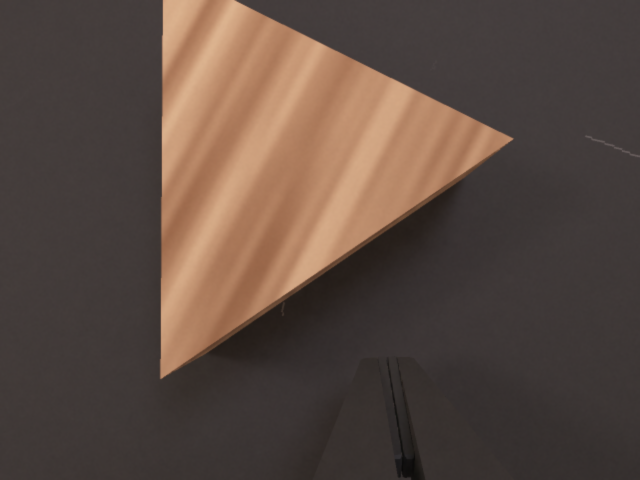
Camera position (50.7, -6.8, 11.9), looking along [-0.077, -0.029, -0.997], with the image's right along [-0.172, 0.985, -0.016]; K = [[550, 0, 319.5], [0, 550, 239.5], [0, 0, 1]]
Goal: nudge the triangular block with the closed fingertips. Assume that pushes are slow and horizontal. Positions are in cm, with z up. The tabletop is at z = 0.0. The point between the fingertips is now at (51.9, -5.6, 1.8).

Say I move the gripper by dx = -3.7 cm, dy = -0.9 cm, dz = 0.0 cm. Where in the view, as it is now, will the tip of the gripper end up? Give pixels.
(373, 157)

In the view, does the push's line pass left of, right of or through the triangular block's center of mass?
Right of it

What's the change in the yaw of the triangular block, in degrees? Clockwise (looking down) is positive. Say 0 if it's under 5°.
-25
